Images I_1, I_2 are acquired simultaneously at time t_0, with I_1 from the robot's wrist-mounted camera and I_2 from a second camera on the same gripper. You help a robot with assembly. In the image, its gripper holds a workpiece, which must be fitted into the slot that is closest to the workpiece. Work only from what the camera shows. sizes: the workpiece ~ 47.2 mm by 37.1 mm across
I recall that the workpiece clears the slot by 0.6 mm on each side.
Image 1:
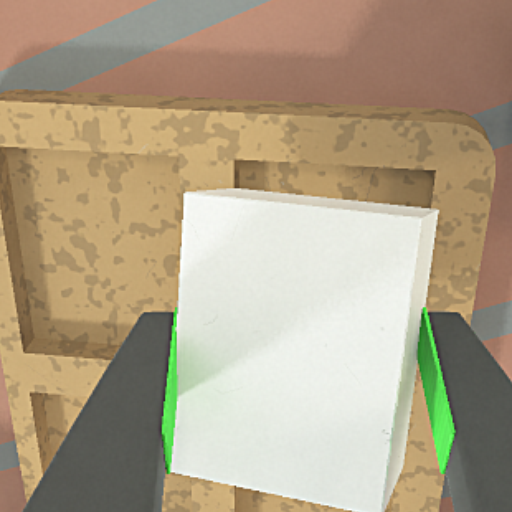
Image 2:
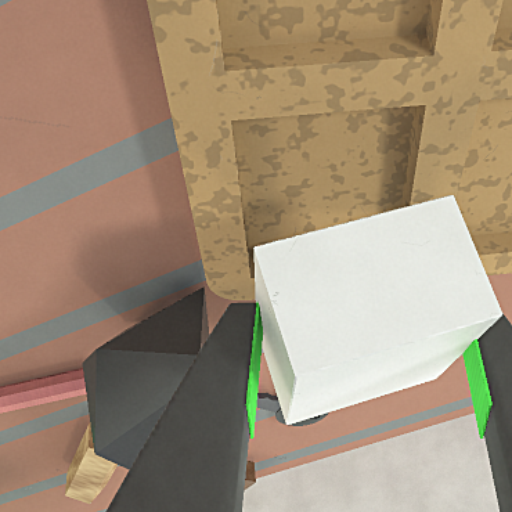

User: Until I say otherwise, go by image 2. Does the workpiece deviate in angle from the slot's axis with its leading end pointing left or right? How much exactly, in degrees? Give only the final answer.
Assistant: left, 8 degrees
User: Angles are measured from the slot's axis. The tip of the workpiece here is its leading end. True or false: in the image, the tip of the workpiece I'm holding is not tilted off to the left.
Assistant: False
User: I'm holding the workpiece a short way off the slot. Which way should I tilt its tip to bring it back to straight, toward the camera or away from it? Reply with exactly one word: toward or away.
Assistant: away
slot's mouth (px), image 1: (326, 279)
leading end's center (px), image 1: (319, 327)
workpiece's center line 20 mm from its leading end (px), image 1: (290, 350)
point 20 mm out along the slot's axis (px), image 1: (319, 327)
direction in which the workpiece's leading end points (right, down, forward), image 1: [0.31, -0.21, 0.93]
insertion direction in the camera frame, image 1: [0.14, -0.51, 0.85]
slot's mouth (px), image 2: (327, 202)
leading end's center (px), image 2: (341, 270)
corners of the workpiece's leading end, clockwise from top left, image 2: (253, 246), (452, 193), (402, 287), (256, 328)
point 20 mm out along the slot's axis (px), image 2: (341, 271)
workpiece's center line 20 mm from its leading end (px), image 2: (372, 359)
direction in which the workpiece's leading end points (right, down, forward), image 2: [-0.31, -0.92, 0.25]
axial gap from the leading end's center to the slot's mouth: 20.0 mm
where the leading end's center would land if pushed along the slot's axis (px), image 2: (327, 201)
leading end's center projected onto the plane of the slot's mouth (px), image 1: (326, 279)
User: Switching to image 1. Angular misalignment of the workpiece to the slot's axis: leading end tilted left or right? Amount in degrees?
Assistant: right, 12 degrees
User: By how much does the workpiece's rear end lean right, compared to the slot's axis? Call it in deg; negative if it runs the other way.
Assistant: -12
